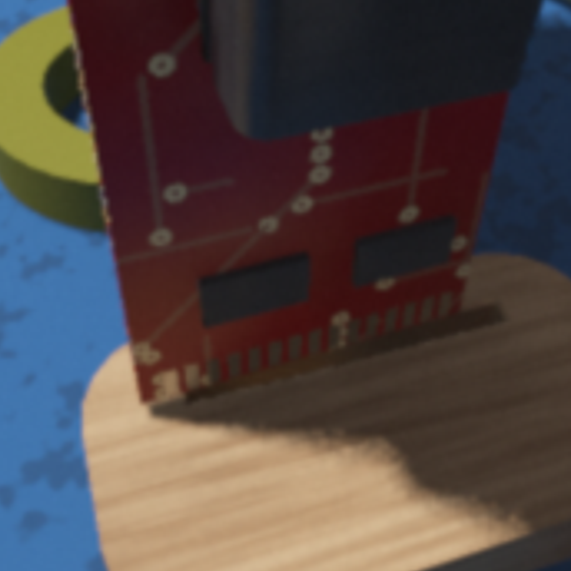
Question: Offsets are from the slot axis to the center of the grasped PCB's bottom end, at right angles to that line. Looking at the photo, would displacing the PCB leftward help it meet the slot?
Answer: No

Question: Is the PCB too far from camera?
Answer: No

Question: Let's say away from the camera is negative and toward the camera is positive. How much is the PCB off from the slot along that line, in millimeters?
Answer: +2.1 mm

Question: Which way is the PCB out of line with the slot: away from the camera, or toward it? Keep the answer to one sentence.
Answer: It is out of line toward the camera.

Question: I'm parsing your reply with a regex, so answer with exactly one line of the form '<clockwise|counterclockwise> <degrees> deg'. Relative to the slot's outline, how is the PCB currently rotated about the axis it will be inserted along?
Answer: counterclockwise 3 deg

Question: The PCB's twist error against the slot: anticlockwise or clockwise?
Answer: The twist error is anticlockwise.
